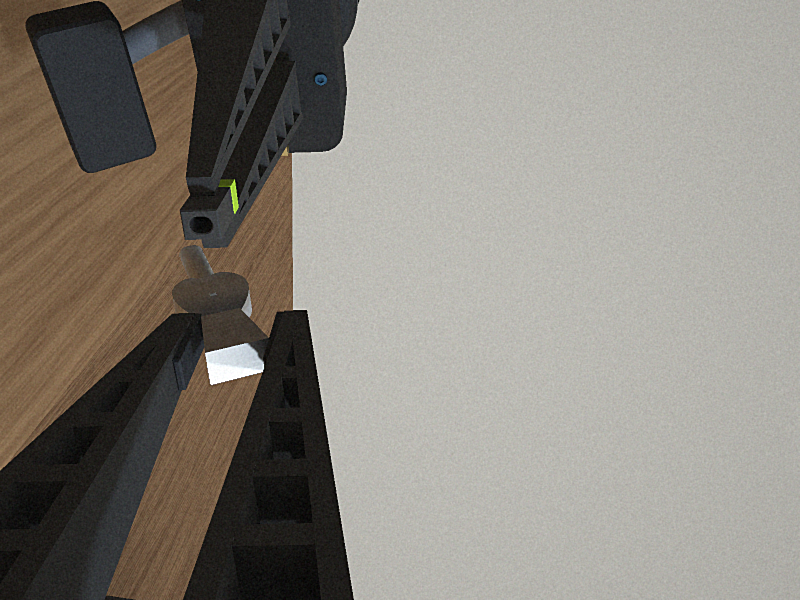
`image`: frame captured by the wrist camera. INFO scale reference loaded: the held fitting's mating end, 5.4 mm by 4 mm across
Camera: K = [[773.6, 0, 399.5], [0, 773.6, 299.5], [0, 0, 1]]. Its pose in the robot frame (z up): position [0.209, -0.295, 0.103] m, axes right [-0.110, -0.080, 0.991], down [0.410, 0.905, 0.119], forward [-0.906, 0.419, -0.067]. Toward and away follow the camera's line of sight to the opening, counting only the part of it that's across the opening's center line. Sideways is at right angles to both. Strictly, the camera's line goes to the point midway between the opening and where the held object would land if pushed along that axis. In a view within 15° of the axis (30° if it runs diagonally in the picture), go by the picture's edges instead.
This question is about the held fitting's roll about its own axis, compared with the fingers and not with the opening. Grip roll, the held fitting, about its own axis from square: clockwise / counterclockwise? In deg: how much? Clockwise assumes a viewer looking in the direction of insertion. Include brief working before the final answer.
Across its leading end, its midline runs from (179, 255) to (202, 250)
Square in the fingers, that would run from (179, 255) to (202, 250)
So it's rolled about 0°
So: 0 degrees
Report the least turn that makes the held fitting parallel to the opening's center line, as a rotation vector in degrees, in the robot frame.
[-1, 24, 1]
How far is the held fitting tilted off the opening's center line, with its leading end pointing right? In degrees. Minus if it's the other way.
-20
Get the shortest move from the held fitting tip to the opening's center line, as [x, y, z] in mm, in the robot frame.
[0.2, -0.7, -1.2]
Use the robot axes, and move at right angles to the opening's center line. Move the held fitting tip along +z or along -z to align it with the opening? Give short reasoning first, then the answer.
Move right ≈ -1.4 mm, along [-0.12, 0.49, 0.86]
Move farther from the camera ≈ 0.0 mm, along [0.01, 0.87, -0.49]
z: -1.4 × 0.86 + 0.0 × -0.49 = -1.2 mm
So: -z
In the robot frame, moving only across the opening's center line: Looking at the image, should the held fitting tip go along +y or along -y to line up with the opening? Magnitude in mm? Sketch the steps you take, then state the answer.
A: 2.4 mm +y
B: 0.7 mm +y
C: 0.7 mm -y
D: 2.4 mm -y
Move right ≈ -1.4 mm, along [-0.12, 0.49, 0.86]
Move farther from the camera ≈ 0.0 mm, along [0.01, 0.87, -0.49]
y: -1.4 × 0.49 + 0.0 × 0.87 = -0.7 mm
So: C
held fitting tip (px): (190, 253)
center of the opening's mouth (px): (200, 225)
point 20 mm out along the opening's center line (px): (180, 258)
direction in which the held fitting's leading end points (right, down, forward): [-0.40, -0.44, 0.81]
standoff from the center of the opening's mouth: 15.1 mm
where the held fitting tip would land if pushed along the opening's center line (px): (205, 228)
